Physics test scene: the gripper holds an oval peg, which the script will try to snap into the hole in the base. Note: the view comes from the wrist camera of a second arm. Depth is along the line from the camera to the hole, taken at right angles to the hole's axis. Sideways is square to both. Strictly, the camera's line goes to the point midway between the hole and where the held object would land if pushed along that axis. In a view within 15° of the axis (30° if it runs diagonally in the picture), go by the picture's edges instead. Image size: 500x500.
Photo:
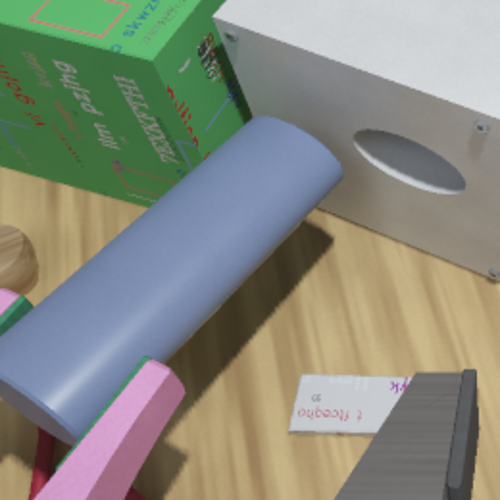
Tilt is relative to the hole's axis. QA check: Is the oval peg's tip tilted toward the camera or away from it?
The tip is tilted 4° away from the camera.
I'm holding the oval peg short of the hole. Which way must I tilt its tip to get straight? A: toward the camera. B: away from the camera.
A
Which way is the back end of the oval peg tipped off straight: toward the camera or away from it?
The back end is tipped toward the camera.
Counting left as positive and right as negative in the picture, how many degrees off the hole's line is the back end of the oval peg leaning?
8°
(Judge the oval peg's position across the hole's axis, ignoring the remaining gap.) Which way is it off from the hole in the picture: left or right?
Left
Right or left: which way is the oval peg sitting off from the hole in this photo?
left
